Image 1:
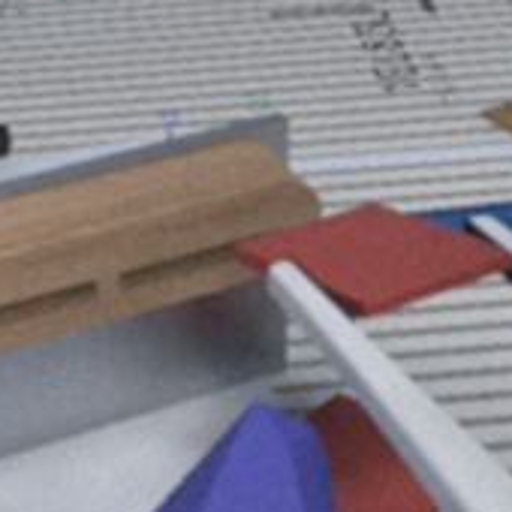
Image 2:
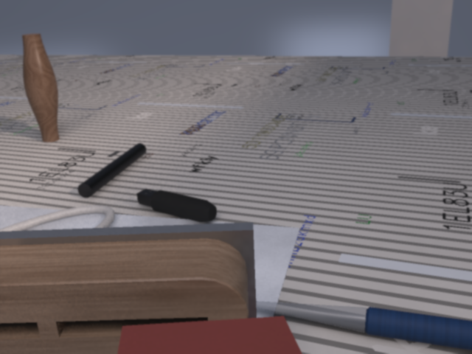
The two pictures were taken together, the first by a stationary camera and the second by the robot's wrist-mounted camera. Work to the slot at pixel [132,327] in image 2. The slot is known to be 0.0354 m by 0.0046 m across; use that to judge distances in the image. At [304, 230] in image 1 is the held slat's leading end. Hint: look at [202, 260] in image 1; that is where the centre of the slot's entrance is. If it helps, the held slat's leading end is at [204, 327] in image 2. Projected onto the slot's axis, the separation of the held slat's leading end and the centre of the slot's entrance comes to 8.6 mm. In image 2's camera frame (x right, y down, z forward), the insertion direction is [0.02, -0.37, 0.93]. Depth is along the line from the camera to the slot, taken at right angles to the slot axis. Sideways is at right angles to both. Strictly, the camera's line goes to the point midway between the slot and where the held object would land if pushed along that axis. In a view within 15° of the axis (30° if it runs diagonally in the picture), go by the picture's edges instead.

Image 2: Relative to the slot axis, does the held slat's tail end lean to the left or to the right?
Right
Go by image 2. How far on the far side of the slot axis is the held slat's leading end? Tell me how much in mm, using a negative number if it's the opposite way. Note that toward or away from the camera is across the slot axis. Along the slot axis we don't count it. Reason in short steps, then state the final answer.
Image 2: leading end at [204, 327], slot at [132, 327]
Image 1: leading end at [304, 230], slot at [202, 260]
Let g be the gap along the axis, d the offset away from image 2's camera, and s the offset to the right in image 2
s ≈ 15.6 mm
In image 2 it looks -3.8 mm out along the axis: 0.64 g + 0.77 d - 0.08 s = -3.8
In image 1 it looks 18.1 mm across the axis (right is positive): -0.77 d + 0.64 s = 18.1
Solving: g = 8.7 mm, d = -10.5 mm
So: -10.5
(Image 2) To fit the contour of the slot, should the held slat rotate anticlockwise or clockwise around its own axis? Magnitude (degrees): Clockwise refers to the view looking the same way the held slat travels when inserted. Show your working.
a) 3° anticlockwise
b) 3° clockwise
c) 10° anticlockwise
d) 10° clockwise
Across its leading end, its midline runs from [122, 332] to [283, 322]
Matched to the slot, that would run from [123, 336] to [283, 318]
So it's rolled about 3° clockwise
So: a
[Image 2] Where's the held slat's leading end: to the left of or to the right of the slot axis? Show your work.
Leading end at [204, 327], slot at [132, 327]
Gap along the axis ≈ 8.6 mm
Pushed straight in, it lands at [207, 303]
Its miss has a component of 67.9 px to the right
Scale that way ≈ 4.36 px/mm
Offset = 67.9 / 4.36 = 15.6 mm
So: Right
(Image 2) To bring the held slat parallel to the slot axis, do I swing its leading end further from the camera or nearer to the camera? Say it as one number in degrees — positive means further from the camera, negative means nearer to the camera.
-12
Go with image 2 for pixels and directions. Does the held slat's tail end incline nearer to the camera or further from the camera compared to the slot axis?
Nearer
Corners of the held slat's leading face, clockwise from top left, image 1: [231, 244], [372, 201], [373, 216], [232, 260]
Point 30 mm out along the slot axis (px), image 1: [274, 336]
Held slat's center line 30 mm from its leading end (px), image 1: [406, 271]
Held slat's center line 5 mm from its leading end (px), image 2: [206, 339]
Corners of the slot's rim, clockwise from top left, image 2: [55, 321], [207, 317], [209, 333], [59, 337]
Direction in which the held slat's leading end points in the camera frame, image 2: [-0.12, -0.19, 0.97]
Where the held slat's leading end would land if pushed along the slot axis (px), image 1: [283, 210]
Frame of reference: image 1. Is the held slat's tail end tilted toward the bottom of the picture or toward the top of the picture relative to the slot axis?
Up
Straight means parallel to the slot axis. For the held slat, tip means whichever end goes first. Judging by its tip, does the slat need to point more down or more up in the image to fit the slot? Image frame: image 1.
up
